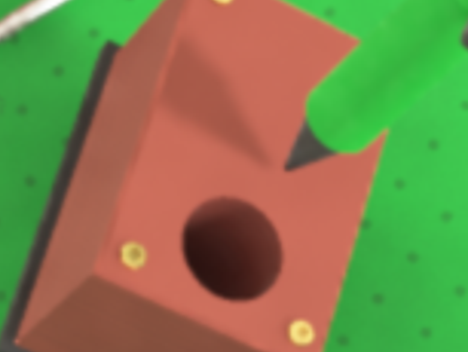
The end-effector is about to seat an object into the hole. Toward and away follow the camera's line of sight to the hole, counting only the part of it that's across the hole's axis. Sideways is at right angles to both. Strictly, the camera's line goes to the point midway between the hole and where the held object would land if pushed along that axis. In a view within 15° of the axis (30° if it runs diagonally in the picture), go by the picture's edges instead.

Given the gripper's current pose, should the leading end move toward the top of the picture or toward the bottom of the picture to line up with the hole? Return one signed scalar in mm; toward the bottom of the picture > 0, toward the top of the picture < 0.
5.0

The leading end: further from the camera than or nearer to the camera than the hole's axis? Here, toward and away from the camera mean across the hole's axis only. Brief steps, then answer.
Leading end at (286, 168), hole at (232, 248)
Gap along the axis ≈ 2.9 mm
Pushed straight in, it lands at (280, 174)
Its miss has a component of 83.8 px further from the camera
Scale that way ≈ 4.75 px/mm
Offset = 83.8 / 4.75 = 17.6 mm
Answer: further

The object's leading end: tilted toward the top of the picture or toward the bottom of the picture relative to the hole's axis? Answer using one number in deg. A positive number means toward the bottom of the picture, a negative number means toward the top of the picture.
2

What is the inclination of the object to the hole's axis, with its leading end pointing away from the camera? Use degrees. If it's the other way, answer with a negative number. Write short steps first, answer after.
Leading end at (286, 168)
50 mm back along its center line: (437, 25)
If it were straight, that would be at (422, 55)
The difference has a component of 32.5 px further from the camera
At about 5.05 px/mm, that's 32.5 / 5.05 = 6.4 mm
Its back end leans asin(6.4 / 50) = 7° that way, so its leading end points nearer to the camera
Answer: -7
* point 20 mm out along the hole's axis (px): (280, 210)
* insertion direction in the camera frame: [-0.36, 0.22, 0.91]
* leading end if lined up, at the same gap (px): (239, 243)
